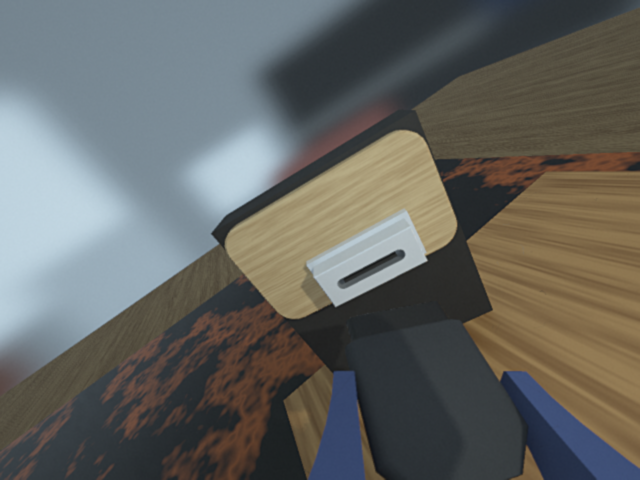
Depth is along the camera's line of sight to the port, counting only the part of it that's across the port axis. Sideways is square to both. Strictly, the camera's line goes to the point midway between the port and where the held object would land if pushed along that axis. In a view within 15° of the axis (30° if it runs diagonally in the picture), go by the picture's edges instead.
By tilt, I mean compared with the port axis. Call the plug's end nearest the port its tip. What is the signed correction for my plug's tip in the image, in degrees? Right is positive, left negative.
2.4°
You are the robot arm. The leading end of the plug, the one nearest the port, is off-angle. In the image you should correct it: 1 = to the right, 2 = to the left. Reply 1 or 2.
1
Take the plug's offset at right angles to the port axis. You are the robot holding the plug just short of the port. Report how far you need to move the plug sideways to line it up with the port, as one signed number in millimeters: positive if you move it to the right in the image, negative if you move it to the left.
-1.9 mm
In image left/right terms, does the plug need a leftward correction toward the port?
Yes
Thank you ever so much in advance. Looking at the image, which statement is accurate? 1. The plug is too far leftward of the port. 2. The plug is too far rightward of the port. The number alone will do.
2
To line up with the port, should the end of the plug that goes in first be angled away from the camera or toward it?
away
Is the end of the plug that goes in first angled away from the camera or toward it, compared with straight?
toward
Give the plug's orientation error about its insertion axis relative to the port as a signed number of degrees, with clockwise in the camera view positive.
27.0°
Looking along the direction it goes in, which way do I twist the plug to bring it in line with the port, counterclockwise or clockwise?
Twist it 27.0° counterclockwise.
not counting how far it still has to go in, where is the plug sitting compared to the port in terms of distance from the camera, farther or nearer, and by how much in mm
nearer, 1.7 mm
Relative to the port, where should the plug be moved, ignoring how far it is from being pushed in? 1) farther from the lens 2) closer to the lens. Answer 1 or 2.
1
